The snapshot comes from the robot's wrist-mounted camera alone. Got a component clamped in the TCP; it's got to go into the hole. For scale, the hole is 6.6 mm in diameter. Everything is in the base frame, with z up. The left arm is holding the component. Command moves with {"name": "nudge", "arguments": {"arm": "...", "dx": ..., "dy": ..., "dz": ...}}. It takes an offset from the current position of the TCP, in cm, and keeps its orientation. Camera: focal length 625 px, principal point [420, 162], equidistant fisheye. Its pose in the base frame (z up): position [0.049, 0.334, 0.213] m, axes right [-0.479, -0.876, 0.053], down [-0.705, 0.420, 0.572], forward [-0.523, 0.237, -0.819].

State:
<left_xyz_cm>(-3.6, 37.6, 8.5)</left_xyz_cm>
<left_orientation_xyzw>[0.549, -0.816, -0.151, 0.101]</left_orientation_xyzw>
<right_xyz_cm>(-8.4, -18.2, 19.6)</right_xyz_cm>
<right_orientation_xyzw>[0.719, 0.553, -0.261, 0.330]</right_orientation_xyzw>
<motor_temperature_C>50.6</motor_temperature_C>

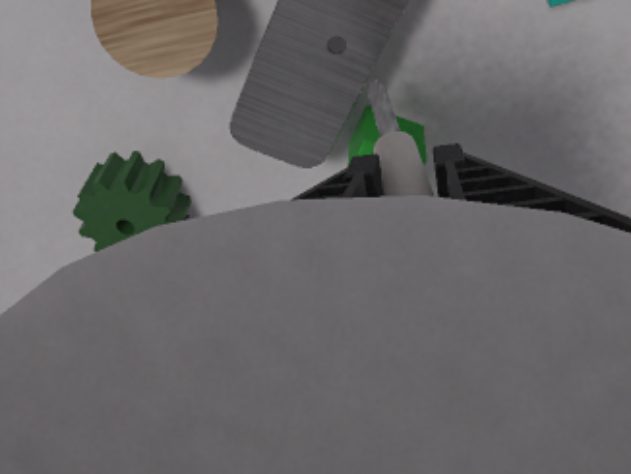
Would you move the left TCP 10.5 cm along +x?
{"name": "nudge", "arguments": {"arm": "left", "dx": 10.5, "dy": 0.0, "dz": 0.0}}
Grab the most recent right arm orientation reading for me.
[0.719, 0.553, -0.261, 0.330]
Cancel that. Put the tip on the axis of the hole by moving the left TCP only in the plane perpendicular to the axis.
{"name": "nudge", "arguments": {"arm": "left", "dx": 1.4, "dy": 0.5, "dz": 0.0}}
